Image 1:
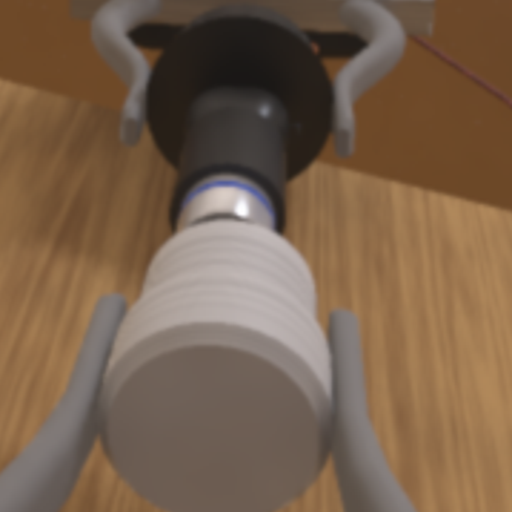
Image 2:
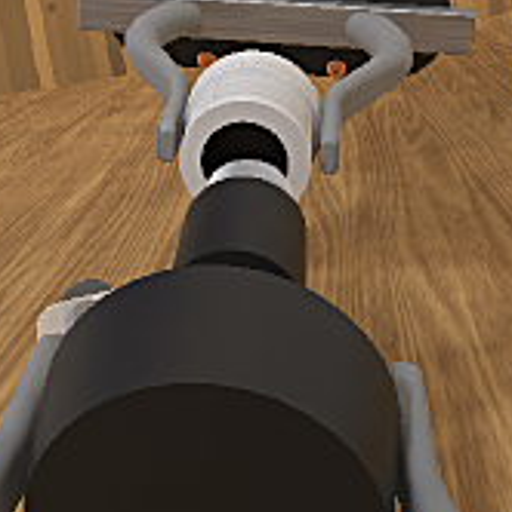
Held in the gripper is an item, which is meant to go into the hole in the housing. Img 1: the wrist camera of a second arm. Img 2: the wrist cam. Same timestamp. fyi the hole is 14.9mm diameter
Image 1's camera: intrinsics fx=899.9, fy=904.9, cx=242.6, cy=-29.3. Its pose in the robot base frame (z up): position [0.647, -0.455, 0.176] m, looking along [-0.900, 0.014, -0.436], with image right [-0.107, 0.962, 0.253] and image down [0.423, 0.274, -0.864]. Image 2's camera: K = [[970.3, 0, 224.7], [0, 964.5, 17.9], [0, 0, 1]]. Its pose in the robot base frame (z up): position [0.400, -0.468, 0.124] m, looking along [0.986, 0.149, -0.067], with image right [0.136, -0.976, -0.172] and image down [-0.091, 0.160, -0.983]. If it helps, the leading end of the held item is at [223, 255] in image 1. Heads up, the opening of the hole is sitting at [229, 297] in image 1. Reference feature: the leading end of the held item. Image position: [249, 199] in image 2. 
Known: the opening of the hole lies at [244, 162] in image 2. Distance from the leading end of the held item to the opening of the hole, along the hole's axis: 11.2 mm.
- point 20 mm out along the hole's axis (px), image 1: [239, 217]
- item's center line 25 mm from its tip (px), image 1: [232, 172]
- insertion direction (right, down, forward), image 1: [-0.06, 0.25, -0.97]
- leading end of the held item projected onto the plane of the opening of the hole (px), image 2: [254, 169]
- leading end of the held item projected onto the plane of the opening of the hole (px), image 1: [216, 304]

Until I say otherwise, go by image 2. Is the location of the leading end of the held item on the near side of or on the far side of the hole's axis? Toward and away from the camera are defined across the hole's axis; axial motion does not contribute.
far side
